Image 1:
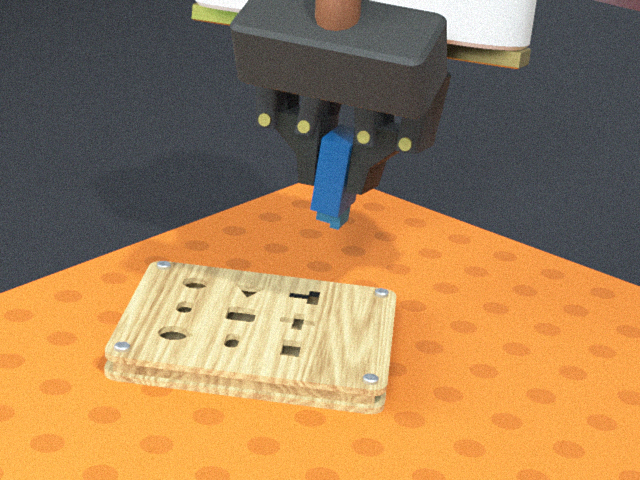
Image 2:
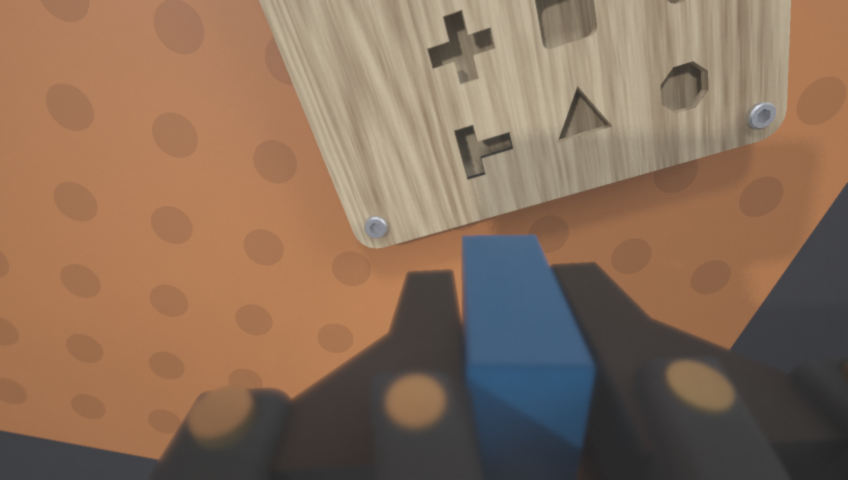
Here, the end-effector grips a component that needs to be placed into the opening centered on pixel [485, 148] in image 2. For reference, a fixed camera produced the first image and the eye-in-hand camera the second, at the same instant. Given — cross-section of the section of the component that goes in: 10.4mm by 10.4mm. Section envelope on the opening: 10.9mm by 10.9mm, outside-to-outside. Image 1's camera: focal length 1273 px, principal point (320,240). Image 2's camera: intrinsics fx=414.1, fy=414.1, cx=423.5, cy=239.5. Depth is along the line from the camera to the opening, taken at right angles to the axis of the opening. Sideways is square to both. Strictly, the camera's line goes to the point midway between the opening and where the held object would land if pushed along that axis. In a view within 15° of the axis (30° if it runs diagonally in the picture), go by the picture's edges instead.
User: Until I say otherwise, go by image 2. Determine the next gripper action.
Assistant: Swing the component's tail end 4° to the right, pivoting on its tip. Twist it 15° anticlockwise, as seen from its tail end. Move the component 8.1 mm to the right and 14.3 mm nearer to the camera. Then guide it straight in.
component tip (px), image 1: (330,222)
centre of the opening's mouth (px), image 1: (304,296)
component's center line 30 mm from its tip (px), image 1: (343,145)
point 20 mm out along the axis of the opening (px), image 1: (309,246)
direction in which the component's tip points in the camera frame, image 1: [-0.16, 0.90, 0.41]
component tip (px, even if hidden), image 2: (492,271)
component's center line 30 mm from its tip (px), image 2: (517,410)
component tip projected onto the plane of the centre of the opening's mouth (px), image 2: (476,221)
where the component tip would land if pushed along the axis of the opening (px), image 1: (324,280)
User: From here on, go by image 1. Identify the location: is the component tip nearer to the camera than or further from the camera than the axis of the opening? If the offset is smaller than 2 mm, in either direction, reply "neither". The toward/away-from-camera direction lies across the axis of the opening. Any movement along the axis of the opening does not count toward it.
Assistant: further
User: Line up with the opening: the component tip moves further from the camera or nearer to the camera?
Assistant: nearer
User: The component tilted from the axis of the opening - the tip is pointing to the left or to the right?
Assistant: left
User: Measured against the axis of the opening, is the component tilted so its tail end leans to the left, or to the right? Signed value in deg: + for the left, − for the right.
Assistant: -4
